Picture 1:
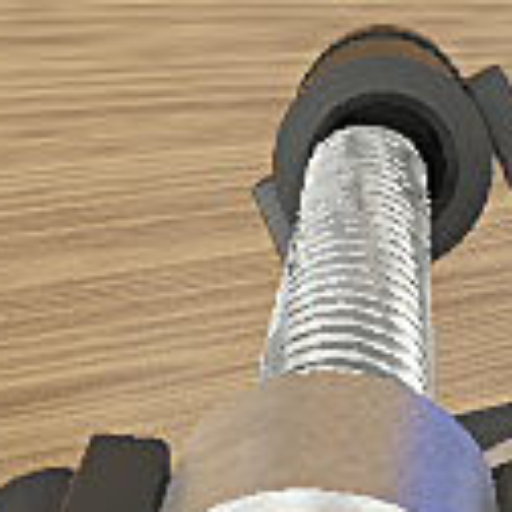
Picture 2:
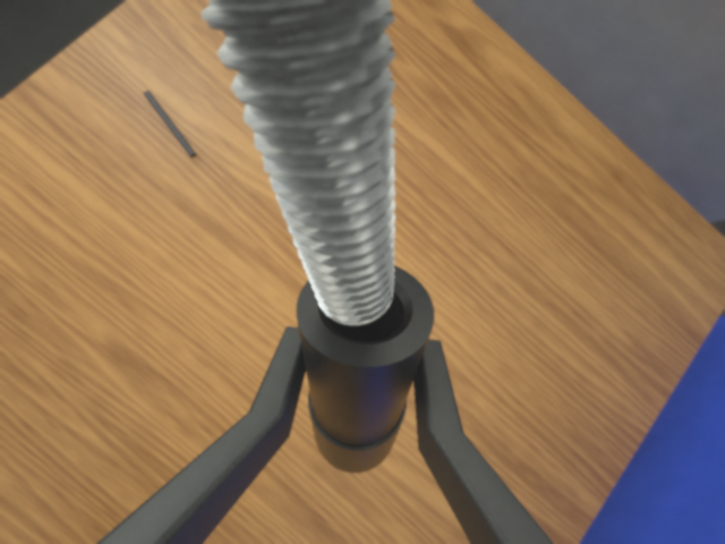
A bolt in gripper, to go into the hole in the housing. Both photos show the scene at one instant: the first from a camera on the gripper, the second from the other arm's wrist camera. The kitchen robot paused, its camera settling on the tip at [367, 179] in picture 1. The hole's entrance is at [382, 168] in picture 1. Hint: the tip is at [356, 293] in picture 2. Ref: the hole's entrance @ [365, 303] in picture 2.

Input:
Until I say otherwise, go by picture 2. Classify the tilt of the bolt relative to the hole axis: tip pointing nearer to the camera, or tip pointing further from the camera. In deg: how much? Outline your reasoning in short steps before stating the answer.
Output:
If it were straight, the bolt would be seen about 43° from end-on
It's seen about 33° from end-on
Its rear end leans 43 - 33 = 10° nearer to the camera, so its tip points further from the camera
Final answer: 10 degrees further

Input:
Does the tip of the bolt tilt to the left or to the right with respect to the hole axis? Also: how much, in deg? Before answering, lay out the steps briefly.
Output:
Tip at [356, 293]
50 mm back along its center line: [312, 69]
If it were straight, that would be at [368, 51]
The difference has a component of 48.7 px to the left
At about 7.67 px/mm, that's 48.7 / 7.67 = 6.3 mm
Its rear end leans asin(6.3 / 50) = 7° that way, so its tip points to the right
Final answer: 7 degrees right
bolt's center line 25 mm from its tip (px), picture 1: [360, 249]
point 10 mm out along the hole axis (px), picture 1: [382, 179]
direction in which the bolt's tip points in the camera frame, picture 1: [0.07, -0.47, 0.88]
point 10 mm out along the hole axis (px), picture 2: [368, 276]
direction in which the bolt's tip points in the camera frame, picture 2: [0.09, 0.59, 0.80]
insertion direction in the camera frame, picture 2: [-0.05, 0.73, 0.68]
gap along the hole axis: 3.8 mm
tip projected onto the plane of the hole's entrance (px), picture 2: [355, 302]
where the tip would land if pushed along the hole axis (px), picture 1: [367, 175]

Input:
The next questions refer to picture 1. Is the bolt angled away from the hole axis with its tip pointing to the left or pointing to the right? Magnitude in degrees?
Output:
1 degree right

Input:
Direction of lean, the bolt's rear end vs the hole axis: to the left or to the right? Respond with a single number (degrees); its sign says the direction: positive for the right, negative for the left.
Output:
-1
